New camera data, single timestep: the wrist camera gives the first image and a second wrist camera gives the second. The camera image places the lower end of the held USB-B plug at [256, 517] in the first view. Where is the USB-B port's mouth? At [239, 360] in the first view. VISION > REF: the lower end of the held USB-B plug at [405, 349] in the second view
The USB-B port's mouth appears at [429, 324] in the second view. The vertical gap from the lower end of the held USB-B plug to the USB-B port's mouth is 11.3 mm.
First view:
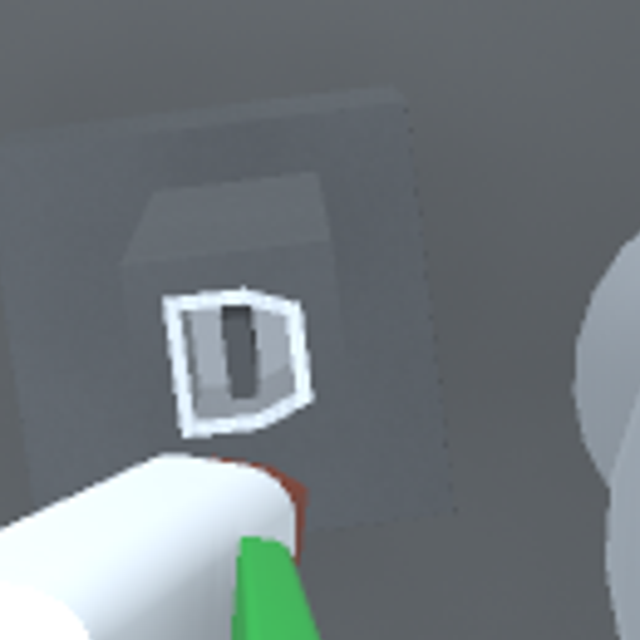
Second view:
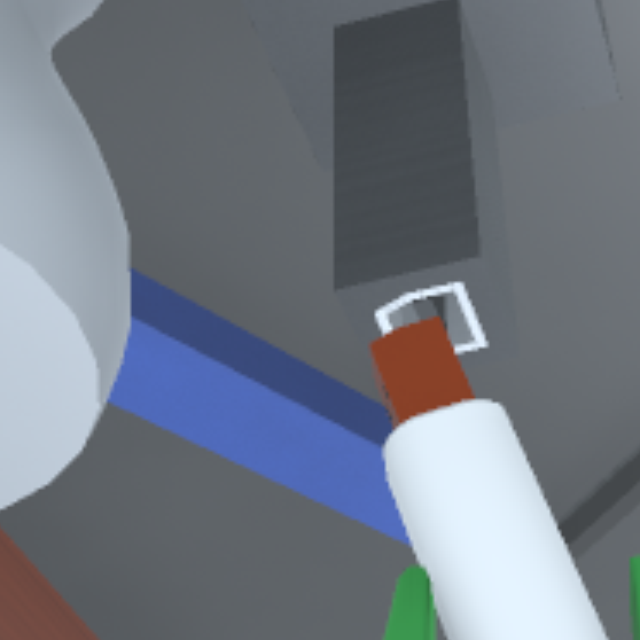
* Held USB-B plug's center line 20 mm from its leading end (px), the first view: [169, 574]
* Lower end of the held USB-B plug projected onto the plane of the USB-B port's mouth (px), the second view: [402, 268]

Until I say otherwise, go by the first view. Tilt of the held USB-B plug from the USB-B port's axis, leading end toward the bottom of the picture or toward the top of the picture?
Down

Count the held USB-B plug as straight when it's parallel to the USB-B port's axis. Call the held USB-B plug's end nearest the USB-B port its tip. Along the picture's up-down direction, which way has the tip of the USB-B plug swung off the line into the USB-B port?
Downward

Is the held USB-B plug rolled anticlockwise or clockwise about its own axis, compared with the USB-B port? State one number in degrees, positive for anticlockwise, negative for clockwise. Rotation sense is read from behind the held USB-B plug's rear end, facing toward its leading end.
-13
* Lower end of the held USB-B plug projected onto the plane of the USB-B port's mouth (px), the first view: [257, 476]
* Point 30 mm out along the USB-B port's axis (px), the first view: [232, 459]

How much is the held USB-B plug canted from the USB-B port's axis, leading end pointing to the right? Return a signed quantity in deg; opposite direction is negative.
15

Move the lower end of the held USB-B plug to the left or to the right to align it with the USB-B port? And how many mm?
Left, 1.3 mm

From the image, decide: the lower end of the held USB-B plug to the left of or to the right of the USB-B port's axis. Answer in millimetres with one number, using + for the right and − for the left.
1.3
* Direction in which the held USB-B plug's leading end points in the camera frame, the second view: [-0.36, -0.74, 0.56]
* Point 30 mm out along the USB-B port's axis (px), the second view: [442, 555]

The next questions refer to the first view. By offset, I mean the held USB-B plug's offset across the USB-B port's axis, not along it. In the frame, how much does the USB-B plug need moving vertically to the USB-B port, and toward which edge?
9.2 mm, toward the top edge

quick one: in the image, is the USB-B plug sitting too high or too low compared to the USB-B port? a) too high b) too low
b
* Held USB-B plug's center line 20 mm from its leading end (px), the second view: [472, 510]

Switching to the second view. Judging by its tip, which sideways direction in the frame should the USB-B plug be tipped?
Right

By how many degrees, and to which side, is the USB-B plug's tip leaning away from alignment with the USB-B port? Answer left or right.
16 degrees, left
